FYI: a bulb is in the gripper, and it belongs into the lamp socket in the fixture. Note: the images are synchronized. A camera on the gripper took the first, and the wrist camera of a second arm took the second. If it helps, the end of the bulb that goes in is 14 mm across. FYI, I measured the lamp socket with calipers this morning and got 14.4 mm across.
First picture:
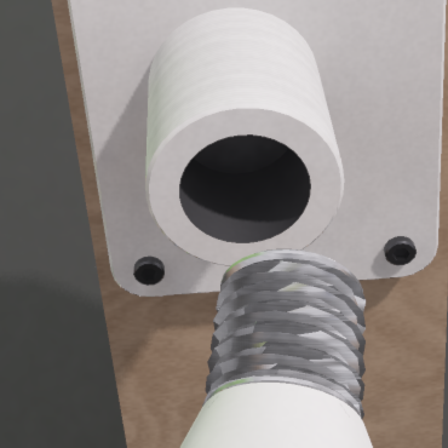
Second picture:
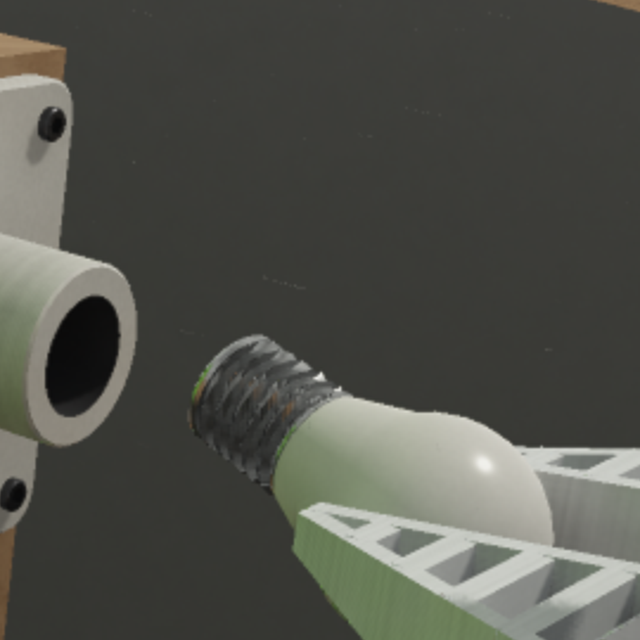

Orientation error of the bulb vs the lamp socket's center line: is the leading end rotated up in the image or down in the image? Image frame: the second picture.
Up
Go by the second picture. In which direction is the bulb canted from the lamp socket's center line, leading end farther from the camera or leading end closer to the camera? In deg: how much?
4° farther
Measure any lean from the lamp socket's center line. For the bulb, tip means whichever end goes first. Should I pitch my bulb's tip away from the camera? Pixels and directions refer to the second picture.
No.
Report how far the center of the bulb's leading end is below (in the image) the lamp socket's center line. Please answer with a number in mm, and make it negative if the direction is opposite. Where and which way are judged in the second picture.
-1.8
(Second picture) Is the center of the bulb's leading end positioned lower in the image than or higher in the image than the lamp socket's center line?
Higher
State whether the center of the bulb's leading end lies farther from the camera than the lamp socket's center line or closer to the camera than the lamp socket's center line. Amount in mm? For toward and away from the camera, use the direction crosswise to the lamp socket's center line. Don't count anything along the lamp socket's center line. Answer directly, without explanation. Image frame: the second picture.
2.9 mm farther
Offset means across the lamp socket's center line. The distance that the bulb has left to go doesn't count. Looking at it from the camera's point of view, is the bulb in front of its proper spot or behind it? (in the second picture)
behind
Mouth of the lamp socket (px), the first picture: (244, 190)
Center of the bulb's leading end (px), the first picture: (291, 290)
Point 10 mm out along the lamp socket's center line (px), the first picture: (251, 247)
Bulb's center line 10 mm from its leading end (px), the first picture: (284, 384)
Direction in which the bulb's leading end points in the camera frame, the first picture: [0.14, -0.70, 0.70]
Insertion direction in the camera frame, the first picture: [0.00, -0.50, 0.87]
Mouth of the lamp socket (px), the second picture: (83, 356)
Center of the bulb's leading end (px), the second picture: (231, 386)
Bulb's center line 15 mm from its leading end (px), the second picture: (327, 458)
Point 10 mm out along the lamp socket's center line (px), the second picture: (155, 379)
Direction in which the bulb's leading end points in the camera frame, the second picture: [-0.60, -0.47, 0.64]
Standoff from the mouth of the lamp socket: 17.8 mm
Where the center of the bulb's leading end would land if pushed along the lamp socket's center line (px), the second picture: (101, 345)
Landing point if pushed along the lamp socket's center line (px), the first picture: (275, 183)
